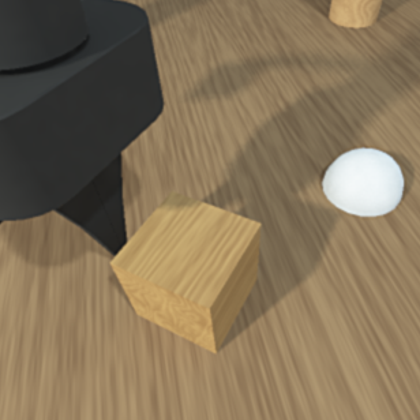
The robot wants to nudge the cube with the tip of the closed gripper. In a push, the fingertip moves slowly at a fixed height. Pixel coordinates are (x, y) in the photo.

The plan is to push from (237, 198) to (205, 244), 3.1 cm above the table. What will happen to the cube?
It slides along with almost no turn.

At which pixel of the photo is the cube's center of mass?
(194, 272)
